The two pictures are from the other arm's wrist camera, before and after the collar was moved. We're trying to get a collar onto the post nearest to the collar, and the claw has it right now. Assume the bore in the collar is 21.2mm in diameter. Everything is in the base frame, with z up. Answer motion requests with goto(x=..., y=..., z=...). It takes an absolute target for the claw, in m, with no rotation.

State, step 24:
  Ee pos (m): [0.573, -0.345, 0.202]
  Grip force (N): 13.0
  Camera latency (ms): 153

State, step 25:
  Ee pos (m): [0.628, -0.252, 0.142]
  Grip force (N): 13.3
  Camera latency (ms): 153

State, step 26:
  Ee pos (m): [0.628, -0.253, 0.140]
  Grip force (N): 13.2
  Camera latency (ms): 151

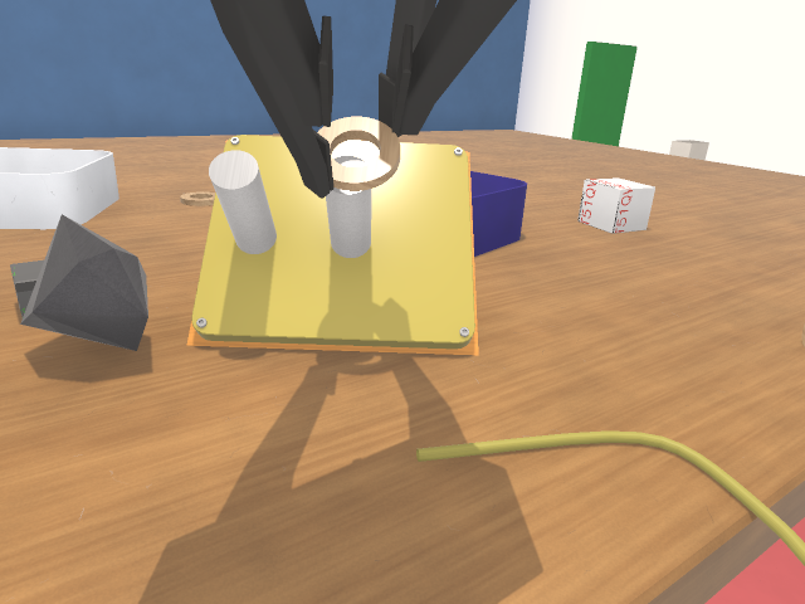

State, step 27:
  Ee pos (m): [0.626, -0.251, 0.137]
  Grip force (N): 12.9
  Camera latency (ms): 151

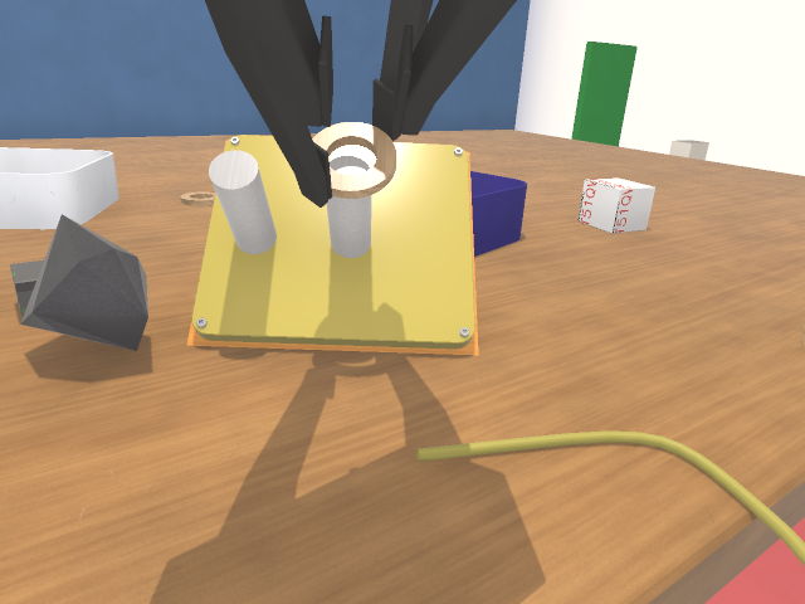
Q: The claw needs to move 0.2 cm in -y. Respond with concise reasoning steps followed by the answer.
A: Now at [0.626, -0.251, 0.137]
Move by [0.000, -0.002, 0.000]
x: 0.626 + 0.000 = 0.626
y: -0.251 - 0.002 = -0.253
z: 0.137 + 0.000 = 0.137
Answer: goto(x=0.626, y=-0.253, z=0.137)

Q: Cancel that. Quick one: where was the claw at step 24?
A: [0.573, -0.345, 0.202]
